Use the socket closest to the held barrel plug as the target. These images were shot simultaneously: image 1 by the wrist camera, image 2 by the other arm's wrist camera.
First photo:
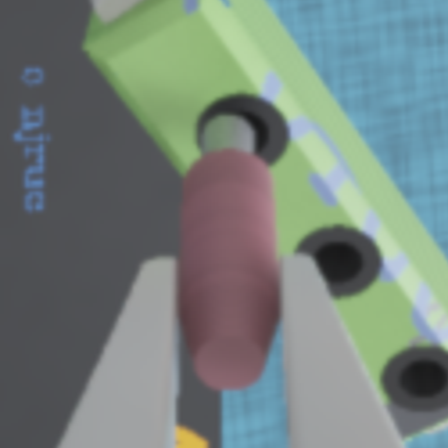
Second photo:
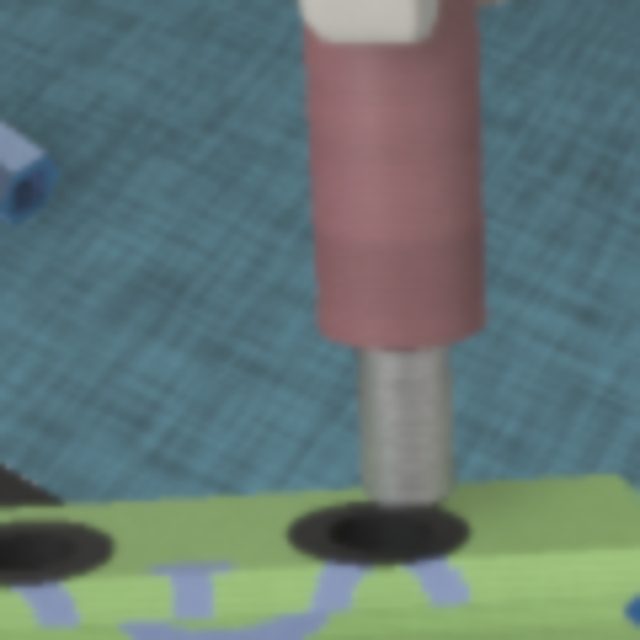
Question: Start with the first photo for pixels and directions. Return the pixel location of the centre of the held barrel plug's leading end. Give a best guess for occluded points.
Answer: (227, 132)
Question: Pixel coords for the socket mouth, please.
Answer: (242, 134)
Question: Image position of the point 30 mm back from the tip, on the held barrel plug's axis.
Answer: (229, 301)
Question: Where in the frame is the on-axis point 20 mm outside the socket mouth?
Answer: (236, 240)
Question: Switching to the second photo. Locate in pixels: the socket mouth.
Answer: (378, 532)
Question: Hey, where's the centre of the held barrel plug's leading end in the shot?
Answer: (409, 500)
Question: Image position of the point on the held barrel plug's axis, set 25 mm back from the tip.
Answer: (392, 85)
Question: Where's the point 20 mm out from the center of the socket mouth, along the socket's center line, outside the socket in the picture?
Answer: (368, 201)
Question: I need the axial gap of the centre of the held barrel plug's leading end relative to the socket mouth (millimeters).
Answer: 1.7 mm
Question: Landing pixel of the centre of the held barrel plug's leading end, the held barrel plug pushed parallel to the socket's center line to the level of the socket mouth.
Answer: (410, 527)
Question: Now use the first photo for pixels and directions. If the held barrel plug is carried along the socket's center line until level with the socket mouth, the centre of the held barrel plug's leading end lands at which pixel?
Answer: (228, 124)
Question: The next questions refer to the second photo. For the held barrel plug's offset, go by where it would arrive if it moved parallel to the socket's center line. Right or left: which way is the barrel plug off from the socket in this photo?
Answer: It's off to the right.
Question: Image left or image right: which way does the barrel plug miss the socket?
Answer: Image right
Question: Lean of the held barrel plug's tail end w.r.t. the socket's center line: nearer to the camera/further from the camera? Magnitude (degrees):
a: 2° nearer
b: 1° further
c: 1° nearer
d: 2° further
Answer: a
